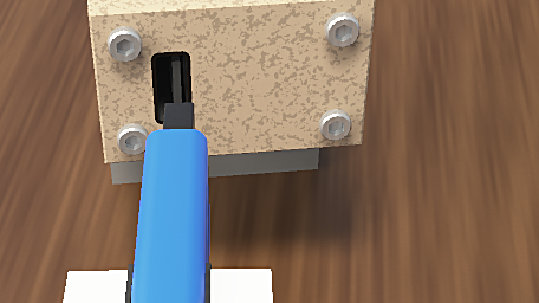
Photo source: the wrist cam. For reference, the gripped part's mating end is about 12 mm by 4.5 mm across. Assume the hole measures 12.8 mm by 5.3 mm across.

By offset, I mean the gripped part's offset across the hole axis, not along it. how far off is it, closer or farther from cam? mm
closer, 3.8 mm

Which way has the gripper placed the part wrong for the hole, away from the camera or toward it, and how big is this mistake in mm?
Toward the camera, 3.8 mm.

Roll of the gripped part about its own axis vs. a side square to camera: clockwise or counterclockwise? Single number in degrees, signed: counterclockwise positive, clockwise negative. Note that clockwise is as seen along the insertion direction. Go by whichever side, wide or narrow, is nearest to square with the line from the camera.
+5

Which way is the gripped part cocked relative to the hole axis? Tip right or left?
Right

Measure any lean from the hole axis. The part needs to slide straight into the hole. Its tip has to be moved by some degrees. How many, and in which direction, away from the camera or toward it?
3 degrees, toward the camera.

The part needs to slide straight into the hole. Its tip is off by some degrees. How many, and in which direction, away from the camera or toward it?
3 degrees, away from the camera.

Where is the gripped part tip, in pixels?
(181, 135)

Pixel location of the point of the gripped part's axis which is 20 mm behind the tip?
(177, 212)

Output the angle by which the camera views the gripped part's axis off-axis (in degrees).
32

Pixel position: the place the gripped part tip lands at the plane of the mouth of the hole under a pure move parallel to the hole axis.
(172, 68)

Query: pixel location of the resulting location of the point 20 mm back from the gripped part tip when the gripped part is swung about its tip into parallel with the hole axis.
(191, 216)
